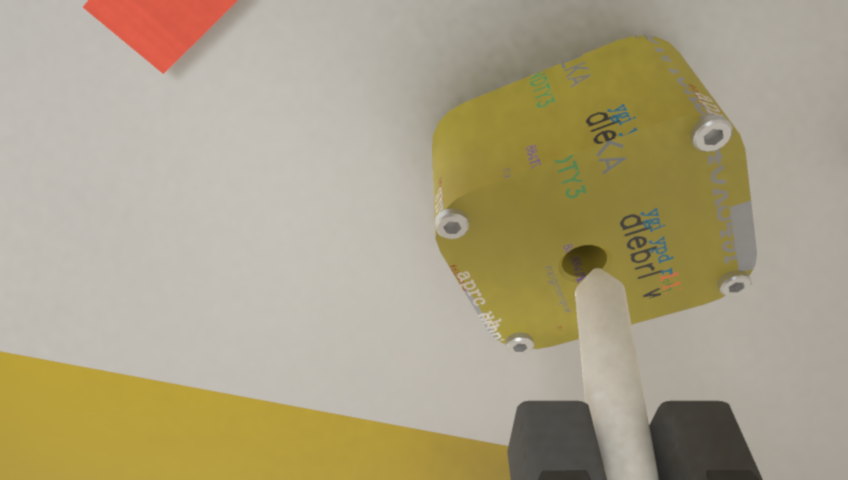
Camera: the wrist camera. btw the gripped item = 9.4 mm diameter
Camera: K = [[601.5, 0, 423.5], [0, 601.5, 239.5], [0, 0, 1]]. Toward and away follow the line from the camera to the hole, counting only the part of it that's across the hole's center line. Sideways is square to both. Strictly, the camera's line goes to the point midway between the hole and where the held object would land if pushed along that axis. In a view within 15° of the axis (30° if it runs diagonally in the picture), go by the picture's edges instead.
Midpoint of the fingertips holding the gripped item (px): (612, 427)
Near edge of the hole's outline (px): (580, 249)
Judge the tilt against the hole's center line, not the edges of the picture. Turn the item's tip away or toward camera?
toward
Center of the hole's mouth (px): (585, 264)
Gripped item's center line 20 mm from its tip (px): (607, 352)
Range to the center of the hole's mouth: 13.3 cm
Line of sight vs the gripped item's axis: 45.1 degrees
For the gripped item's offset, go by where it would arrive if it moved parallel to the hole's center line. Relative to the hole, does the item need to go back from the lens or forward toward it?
Back from the lens, 4 mm.
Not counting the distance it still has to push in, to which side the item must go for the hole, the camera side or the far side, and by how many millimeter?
To the far side, 4 mm.
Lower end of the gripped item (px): (597, 272)
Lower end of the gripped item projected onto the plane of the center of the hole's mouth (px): (589, 248)
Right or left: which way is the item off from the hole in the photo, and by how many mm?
Right, 2 mm
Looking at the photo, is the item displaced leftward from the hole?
No
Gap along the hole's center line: 7 mm
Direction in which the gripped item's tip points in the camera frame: [0.12, -0.67, 0.74]
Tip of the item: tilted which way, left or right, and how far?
6.8° to the right
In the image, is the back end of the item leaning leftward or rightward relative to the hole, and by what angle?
Leftward, 6.8°
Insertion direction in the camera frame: [-0.01, -0.67, 0.74]
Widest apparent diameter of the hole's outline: 46 px
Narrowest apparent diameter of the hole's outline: 31 px
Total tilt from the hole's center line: 7.4 degrees
